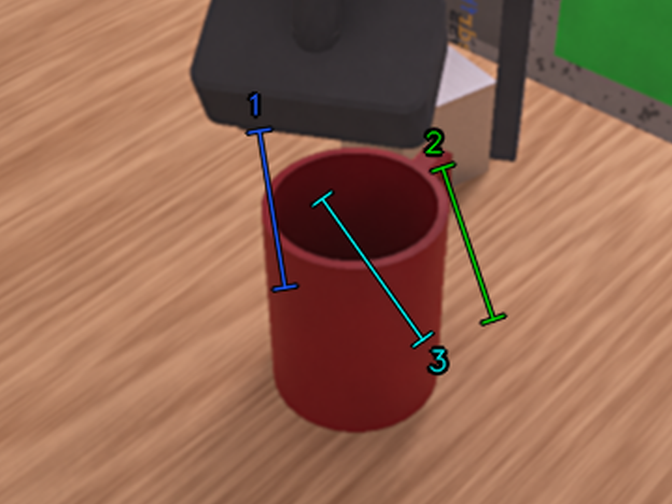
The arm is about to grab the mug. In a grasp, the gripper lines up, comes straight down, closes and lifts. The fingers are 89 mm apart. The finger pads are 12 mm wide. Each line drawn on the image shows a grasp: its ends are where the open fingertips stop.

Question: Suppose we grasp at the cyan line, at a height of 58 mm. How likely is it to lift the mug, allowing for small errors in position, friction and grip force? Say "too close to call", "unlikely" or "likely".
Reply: likely
